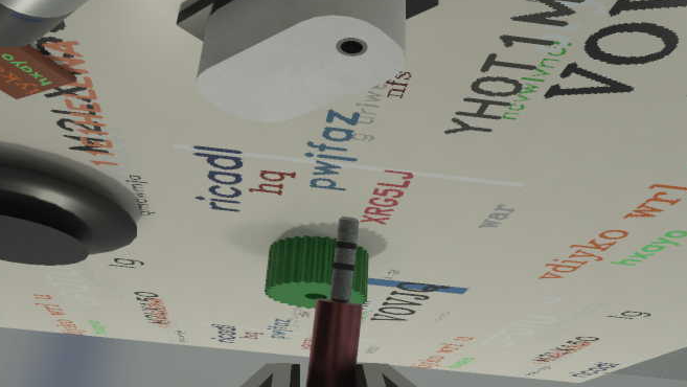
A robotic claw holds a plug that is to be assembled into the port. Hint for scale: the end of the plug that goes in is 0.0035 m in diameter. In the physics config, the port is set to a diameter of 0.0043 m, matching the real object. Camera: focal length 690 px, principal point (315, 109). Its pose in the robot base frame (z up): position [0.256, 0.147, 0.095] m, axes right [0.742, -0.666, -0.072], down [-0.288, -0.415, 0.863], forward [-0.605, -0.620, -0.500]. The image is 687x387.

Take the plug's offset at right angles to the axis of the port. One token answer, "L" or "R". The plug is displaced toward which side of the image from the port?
R
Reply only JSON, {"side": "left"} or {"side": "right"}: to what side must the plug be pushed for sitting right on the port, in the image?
{"side": "left"}
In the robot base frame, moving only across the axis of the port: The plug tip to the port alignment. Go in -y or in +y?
+y
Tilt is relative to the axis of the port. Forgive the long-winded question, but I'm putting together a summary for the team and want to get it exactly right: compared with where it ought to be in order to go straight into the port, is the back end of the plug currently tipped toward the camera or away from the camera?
Away
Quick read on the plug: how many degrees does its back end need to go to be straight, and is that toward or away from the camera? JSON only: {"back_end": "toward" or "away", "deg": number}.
{"back_end": "toward", "deg": 18}
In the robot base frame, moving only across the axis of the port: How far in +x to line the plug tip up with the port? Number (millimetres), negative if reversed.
1.7
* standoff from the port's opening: 32.6 mm
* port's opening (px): (351, 47)
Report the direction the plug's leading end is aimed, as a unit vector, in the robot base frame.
[0.25, 0.19, -0.95]
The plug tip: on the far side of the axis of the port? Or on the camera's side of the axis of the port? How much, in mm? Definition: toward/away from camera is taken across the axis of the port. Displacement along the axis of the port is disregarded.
4.0 mm to the far side
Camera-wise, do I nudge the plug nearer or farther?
nearer
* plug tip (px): (349, 217)
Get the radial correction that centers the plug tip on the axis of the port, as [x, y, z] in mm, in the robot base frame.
[1.7, 3.8, 0.0]
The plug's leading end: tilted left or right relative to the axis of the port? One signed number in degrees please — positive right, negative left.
4
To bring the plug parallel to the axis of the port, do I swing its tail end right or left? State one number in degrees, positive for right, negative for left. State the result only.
4
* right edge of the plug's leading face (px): (356, 218)
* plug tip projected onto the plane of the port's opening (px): (357, 59)
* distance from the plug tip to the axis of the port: 4.2 mm
